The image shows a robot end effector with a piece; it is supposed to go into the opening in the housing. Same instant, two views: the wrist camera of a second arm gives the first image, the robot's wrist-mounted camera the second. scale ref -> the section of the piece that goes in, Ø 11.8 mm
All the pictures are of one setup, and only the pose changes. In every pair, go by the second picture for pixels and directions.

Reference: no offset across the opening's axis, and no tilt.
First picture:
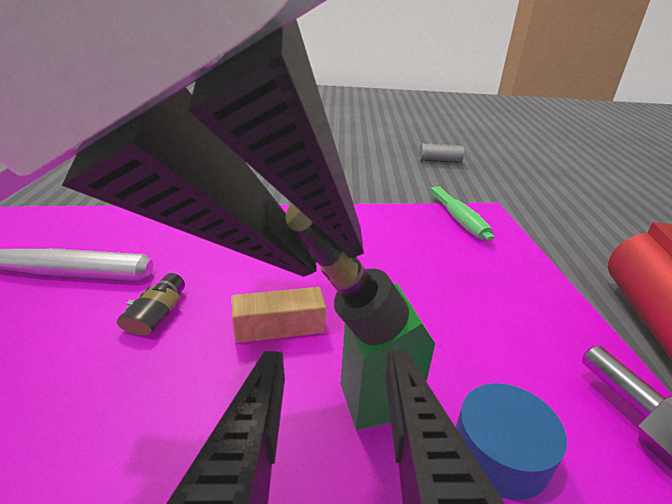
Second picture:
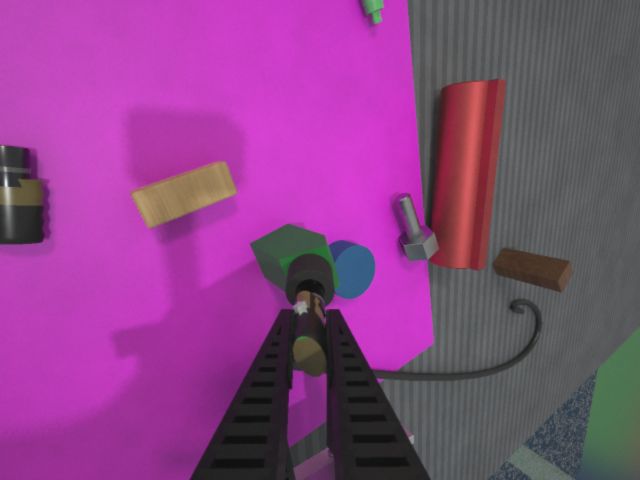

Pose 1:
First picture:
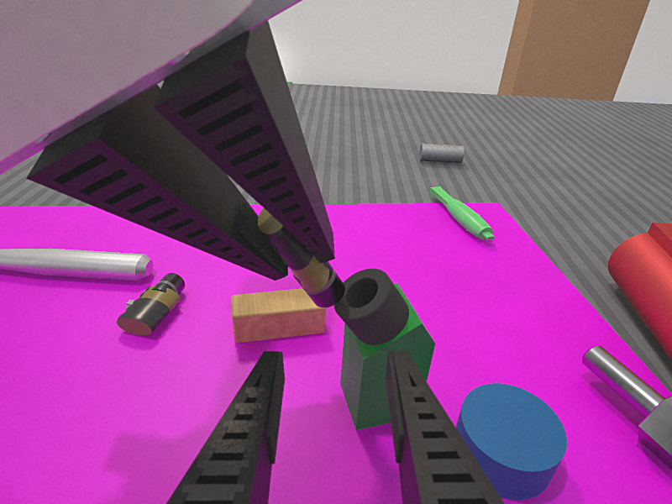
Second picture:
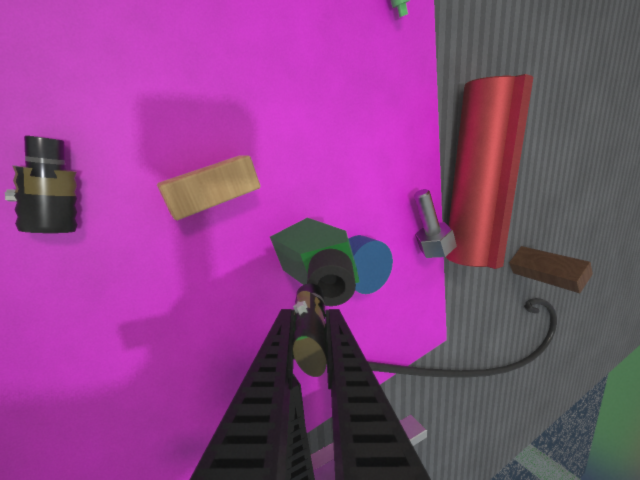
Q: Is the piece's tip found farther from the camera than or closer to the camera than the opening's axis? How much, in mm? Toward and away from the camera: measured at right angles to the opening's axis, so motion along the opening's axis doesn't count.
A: Farther, 0.8 mm
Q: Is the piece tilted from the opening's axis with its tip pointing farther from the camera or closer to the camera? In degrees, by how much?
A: Farther, 1°
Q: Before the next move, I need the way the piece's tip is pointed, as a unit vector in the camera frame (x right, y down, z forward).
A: [-0.01, -0.40, 0.92]

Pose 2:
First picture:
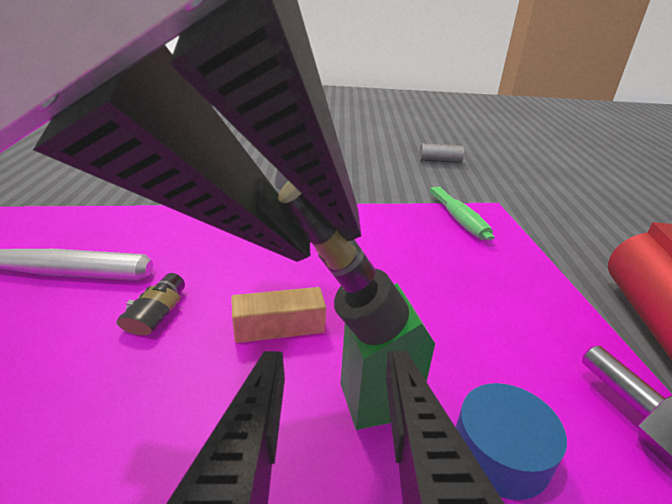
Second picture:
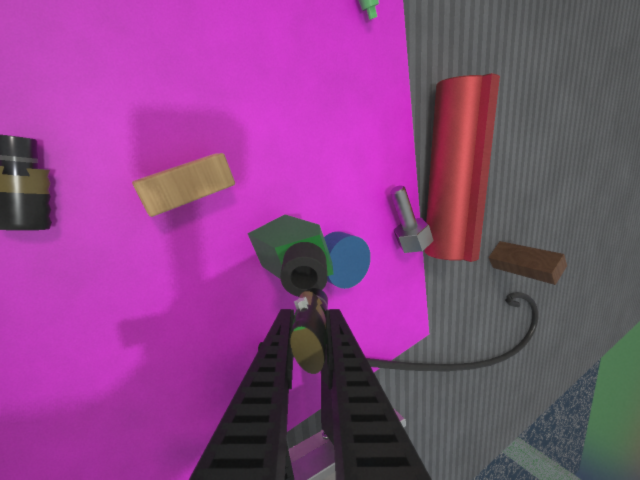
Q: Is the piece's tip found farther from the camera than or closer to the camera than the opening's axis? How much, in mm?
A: Farther, 4.6 mm
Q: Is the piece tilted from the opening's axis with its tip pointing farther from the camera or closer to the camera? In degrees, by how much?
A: Farther, 9°
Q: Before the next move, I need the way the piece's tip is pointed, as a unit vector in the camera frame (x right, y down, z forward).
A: [0.06, -0.27, 0.96]

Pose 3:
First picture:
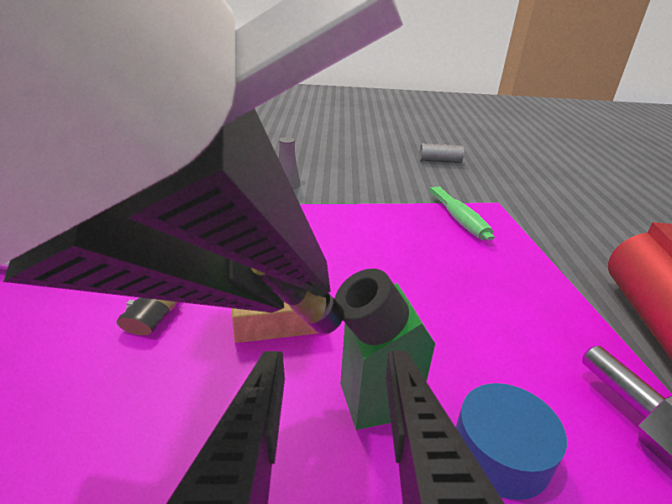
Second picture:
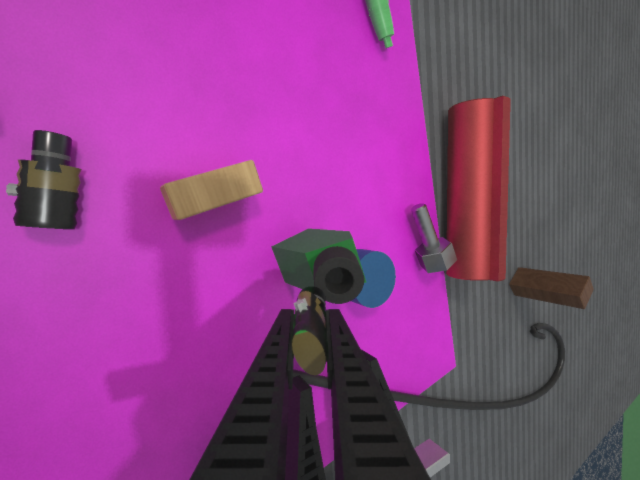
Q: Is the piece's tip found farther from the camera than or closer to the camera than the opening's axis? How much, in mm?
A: Farther, 6.2 mm
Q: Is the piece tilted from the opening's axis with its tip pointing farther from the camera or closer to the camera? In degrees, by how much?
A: Closer, 3°
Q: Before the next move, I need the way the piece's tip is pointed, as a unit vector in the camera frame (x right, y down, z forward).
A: [0.02, -0.32, 0.95]

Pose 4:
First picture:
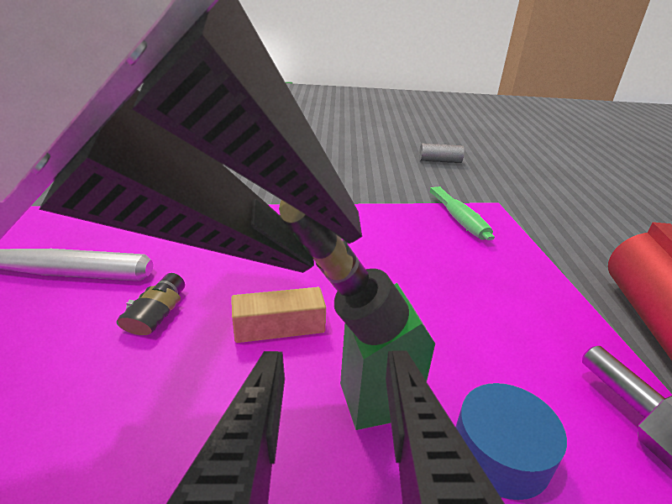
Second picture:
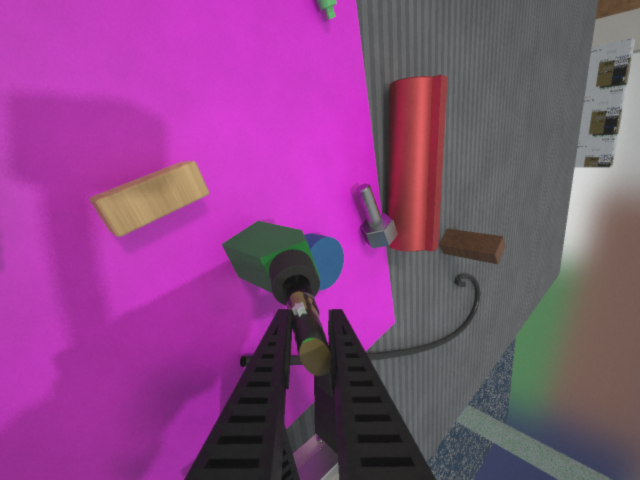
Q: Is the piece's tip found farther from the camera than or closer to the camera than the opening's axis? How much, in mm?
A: 0.0 mm
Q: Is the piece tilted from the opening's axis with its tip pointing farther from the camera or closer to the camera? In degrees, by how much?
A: 0°
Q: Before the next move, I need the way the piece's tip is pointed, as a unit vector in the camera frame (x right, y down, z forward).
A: [-0.20, -0.42, 0.89]
